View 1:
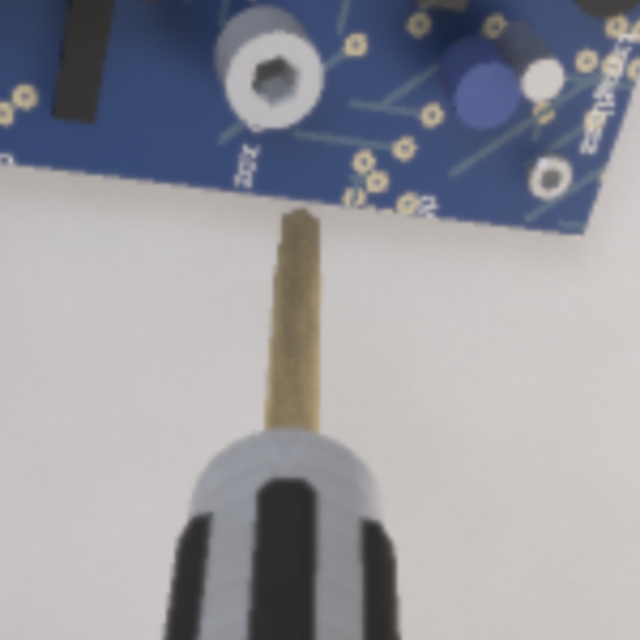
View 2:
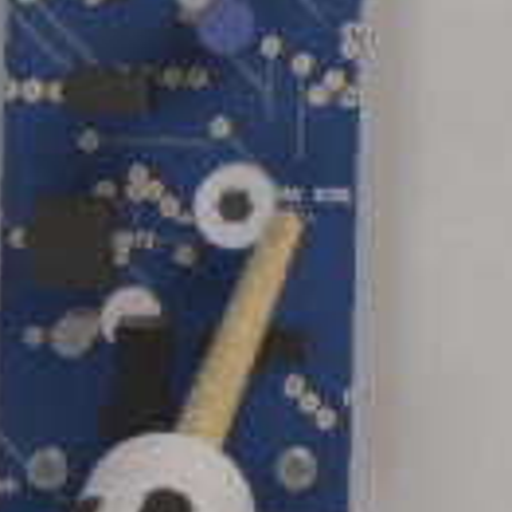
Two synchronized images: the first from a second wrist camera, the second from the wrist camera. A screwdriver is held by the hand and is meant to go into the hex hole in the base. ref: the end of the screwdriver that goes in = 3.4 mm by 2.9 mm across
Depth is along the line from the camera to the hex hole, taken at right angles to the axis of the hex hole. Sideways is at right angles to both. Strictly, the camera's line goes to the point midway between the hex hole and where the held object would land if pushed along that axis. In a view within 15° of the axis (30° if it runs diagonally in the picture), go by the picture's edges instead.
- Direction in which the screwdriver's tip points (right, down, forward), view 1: [0.00, -0.57, 0.82]

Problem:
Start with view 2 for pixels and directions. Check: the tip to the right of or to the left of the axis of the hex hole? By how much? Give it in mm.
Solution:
Right, 5.3 mm

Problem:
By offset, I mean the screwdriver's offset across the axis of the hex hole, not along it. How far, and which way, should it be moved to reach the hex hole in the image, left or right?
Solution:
5.3 mm left
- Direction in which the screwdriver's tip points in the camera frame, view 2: [0.02, -0.24, 0.97]

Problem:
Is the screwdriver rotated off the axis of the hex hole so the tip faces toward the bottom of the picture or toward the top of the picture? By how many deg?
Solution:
Up, 14.6 degrees

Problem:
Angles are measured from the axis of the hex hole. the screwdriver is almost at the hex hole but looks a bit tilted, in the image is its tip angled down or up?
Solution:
its tip is angled up.
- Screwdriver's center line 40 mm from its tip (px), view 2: (197, 440)
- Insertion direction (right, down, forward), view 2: [-0.10, 0.02, 0.99]
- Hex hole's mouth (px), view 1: (274, 81)
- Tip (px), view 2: (284, 224)
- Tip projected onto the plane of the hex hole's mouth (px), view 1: (262, 144)
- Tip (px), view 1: (299, 228)

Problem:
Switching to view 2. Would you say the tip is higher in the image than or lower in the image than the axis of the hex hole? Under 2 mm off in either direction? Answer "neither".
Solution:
neither
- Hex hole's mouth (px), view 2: (234, 207)
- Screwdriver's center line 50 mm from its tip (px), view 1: (287, 526)
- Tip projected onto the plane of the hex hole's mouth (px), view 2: (288, 206)

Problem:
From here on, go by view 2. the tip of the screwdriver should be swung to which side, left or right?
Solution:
left

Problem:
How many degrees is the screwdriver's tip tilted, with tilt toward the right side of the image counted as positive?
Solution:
6.8°

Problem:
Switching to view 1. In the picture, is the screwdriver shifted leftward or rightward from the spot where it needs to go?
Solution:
It's shifted leftward.

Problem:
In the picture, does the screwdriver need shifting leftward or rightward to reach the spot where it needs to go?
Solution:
It needs shifting rightward.
